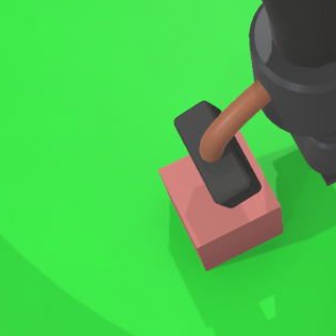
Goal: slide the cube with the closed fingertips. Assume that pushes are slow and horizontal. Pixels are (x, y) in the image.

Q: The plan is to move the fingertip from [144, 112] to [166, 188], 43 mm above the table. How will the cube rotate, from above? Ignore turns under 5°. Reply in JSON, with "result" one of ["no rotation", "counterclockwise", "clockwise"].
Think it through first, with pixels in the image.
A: In the image, it goes mostly down.
The center of mass is at [222, 202]. Projected to the push's height, it's at [220, 195].
The push's line passes left of the center of mass.
Pushing down, left of the center of mass, turns it counterclockwise.
Answer: {"result": "counterclockwise"}
